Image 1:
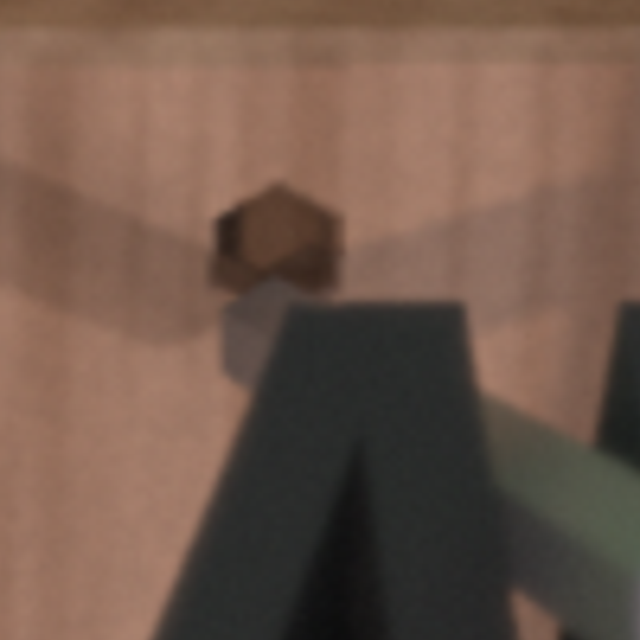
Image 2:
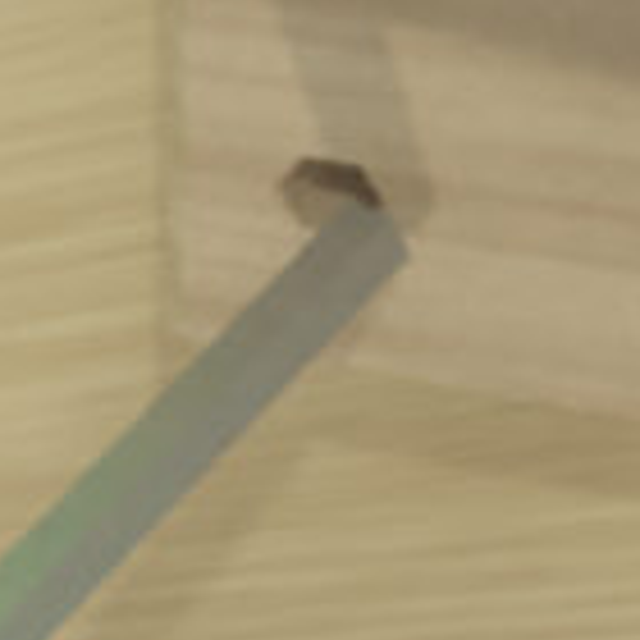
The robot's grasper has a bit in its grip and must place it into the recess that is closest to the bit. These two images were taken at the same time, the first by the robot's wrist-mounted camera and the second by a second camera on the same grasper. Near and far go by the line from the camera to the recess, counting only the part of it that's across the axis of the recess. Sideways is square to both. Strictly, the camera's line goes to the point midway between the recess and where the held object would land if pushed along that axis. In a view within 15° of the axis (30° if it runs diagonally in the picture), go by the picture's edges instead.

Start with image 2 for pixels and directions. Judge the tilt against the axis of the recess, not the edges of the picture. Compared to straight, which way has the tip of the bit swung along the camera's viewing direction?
Toward the camera
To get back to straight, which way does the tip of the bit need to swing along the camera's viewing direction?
Away from the camera
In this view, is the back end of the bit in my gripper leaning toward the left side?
Yes
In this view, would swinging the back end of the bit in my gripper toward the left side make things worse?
Yes
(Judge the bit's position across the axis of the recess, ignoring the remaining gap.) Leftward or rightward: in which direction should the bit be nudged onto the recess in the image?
Leftward
